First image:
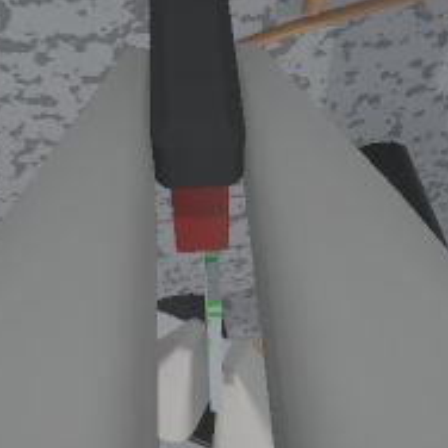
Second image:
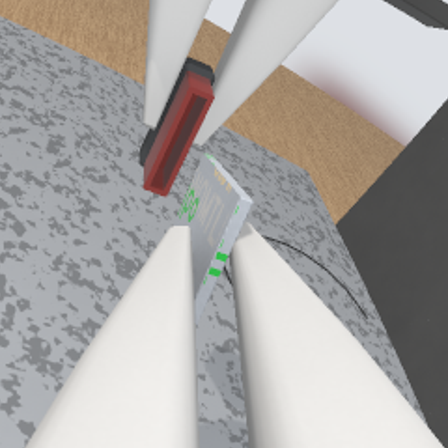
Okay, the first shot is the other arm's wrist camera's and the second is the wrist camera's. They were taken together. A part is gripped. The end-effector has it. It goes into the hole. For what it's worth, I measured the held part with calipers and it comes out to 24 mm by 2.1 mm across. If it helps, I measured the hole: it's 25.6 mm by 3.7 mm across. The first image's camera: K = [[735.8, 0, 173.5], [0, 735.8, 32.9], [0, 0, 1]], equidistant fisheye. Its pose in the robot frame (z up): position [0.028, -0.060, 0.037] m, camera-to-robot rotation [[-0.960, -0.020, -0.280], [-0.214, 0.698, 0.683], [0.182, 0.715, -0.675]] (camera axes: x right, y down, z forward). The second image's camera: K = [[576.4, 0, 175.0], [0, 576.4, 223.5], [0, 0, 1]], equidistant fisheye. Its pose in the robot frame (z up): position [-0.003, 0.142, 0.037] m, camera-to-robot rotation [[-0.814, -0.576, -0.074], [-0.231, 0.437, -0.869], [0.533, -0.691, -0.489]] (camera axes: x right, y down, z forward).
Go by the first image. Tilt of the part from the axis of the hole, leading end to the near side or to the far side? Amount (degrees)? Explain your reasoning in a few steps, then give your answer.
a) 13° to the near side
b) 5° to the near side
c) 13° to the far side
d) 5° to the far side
Leading end at [210, 247]
30 mm back along its center line: [213, 354]
If it were straight, that would be at [212, 323]
The difference has a component of 32.0 px to the near side
At about 4.6 px/mm, that's 32.0 / 4.6 = 7.0 mm
Its rear end leans asin(7.0 / 30) = 13° that way, so its leading end points to the far side
=> c
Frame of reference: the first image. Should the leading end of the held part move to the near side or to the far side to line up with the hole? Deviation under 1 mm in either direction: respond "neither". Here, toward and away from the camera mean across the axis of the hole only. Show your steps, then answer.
The first image: leading end at [210, 247], hole at [196, 160]
The second image: leading end at [184, 210], hole at [177, 143]
Let g be the gap along the axis, d the offset away from the first image's camera, and s the offset to the right in the first image
s ≈ 1.7 mm
In the first image it looks 14.4 mm out along the axis: 0.61 g - 0.79 d + 0.01 s = 14.4
In the second image it looks 13.1 mm out along the axis: 0.39 g + 0.83 d + 0.4 s = 13.1
Solving: g = 26.7 mm, d = 2.4 mm
=> near side
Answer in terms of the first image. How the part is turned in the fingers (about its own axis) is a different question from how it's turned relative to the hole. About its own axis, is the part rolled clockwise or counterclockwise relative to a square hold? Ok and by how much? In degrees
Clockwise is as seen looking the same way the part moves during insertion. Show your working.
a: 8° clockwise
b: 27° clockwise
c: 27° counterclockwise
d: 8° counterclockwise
Across its leading end, its midline runs from [204, 247] to [217, 246]
Square in the fingers, that would run from [205, 245] to [216, 248]
So it's rolled about 27° clockwise
=> b
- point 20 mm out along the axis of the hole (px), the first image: [199, 239]
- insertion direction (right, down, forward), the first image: [-0.05, -0.74, -0.67]
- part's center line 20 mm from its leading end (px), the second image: [200, 246]
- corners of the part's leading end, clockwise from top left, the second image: [203, 152], [213, 156], [166, 266], [157, 262]
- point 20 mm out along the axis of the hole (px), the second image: [180, 181]
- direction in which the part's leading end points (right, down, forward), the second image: [-0.11, -0.31, 0.94]
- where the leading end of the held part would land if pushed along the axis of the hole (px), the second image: [180, 155]
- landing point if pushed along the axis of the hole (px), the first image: [209, 145]
